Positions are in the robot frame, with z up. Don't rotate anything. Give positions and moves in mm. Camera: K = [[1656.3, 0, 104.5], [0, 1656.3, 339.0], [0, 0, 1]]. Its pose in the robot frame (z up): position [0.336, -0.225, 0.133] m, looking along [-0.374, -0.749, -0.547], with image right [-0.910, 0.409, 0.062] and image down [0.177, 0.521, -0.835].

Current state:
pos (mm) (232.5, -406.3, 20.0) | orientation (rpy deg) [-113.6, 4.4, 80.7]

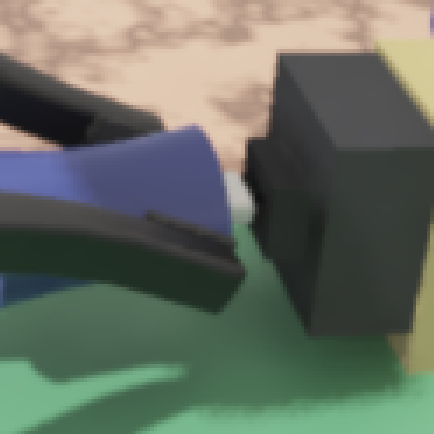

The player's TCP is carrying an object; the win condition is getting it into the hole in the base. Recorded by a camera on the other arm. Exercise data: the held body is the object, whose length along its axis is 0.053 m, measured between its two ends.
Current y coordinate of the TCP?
-406.3 mm
